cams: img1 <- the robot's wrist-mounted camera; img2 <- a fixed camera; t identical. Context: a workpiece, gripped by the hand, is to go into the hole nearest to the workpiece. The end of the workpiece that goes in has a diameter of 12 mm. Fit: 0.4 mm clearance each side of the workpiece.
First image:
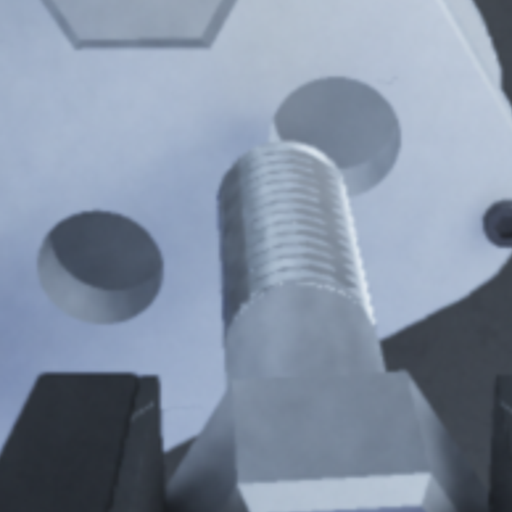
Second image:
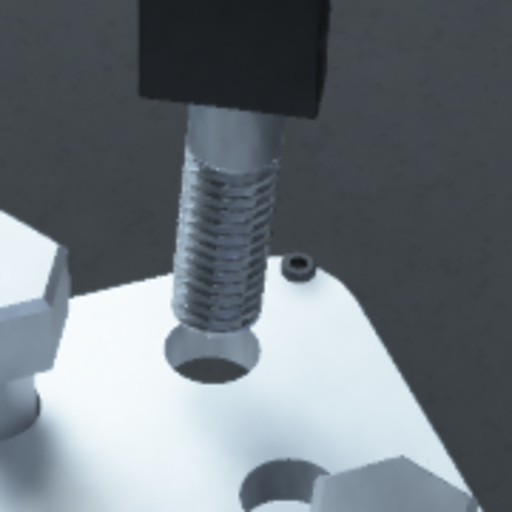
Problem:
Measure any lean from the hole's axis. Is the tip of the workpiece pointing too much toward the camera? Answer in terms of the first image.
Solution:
Yes
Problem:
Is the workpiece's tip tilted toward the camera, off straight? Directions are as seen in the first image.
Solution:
Yes.
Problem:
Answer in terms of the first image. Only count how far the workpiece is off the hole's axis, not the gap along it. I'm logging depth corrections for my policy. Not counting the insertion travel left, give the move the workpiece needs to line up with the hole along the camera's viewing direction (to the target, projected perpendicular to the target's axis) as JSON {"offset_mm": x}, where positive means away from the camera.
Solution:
{"offset_mm": -1.2}
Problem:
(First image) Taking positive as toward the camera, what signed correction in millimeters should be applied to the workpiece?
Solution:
+1.2 mm
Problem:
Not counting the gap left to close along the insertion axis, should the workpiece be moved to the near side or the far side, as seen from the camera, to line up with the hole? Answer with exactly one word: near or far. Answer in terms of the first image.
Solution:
near
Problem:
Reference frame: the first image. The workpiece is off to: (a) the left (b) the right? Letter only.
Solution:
a
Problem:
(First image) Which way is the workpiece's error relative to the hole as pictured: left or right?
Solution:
Left
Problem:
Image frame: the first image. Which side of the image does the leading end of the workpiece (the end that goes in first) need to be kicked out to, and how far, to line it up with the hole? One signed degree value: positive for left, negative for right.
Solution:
-5°
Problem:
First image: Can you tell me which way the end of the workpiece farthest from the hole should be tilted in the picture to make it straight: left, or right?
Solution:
Left
